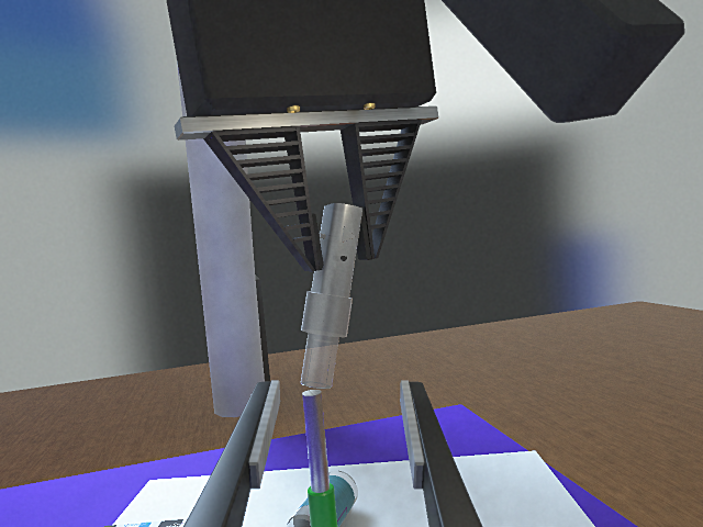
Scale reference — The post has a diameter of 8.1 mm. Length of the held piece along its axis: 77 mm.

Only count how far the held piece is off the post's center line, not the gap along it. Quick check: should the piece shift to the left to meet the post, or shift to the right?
It should shift to the left.
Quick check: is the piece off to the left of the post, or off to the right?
It's off to the right.
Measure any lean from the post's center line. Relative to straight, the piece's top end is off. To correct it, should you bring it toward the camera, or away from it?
toward
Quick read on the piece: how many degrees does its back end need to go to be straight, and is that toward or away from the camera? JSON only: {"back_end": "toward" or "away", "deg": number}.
{"back_end": "toward", "deg": 5.6}
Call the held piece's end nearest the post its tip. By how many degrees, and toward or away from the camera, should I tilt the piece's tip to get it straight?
5.6 degrees, away from the camera.
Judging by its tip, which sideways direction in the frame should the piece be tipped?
Right
